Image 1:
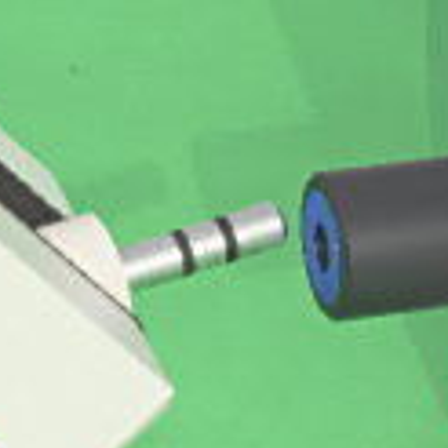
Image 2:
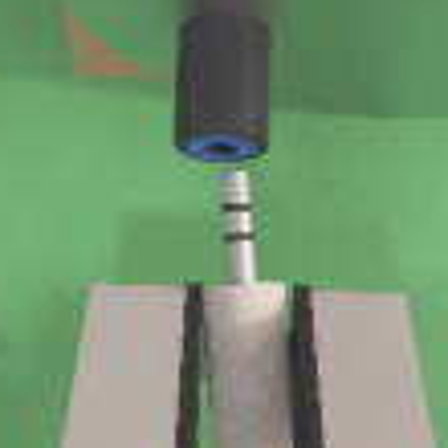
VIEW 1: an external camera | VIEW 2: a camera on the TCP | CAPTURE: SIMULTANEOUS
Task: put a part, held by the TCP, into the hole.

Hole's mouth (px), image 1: (321, 247)
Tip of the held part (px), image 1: (280, 221)
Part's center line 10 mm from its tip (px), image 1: (157, 260)
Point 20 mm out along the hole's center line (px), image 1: (66, 281)
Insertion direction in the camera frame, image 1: [0.94, -0.10, 0.32]
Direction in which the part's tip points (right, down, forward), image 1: [0.90, -0.27, 0.35]
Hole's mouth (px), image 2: (221, 148)
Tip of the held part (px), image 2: (233, 169)
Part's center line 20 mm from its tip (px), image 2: (246, 340)
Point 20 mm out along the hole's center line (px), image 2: (215, 310)
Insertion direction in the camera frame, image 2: [0.03, -0.96, 0.27]
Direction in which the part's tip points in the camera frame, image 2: [-0.07, -0.99, 0.13]
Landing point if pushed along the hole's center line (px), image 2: (234, 139)
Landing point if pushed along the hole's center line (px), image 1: (328, 215)
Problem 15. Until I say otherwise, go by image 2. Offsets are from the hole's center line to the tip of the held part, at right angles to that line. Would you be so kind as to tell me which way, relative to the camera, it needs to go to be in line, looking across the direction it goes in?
Away from the camera
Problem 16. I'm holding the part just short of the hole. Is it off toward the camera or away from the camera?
It's off toward the camera.
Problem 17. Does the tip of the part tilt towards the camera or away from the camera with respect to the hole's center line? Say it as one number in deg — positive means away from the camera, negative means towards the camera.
-8.1
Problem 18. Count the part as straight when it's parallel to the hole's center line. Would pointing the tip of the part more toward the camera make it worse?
Yes
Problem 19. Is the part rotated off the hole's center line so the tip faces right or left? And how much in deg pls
6.0 deg left
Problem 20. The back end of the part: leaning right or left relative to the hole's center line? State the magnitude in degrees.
6.0 deg right
